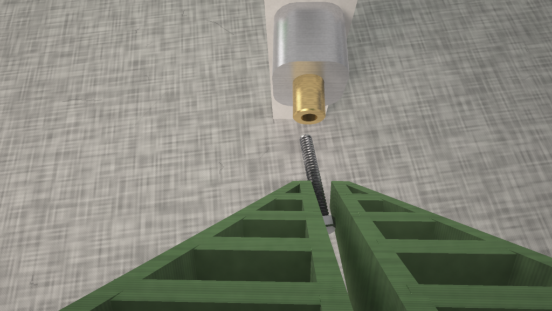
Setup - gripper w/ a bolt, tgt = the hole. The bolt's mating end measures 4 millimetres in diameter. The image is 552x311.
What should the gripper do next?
Swing the bolt's tail end 9° to the left and 14° further from the camera, pivoting on its leading end. Move the bolt 1.3 mm to the right and 1.6 mm further from the camera. Then guide it straight in.
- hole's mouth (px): (309, 117)
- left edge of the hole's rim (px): (300, 118)
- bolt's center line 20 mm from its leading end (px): (317, 195)
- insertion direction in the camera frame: [0.02, -0.94, 0.35]
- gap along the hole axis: 7.8 mm
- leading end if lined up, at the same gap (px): (309, 139)
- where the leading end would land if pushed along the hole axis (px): (304, 115)
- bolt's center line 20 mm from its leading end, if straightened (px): (306, 202)
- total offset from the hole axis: 2.1 mm
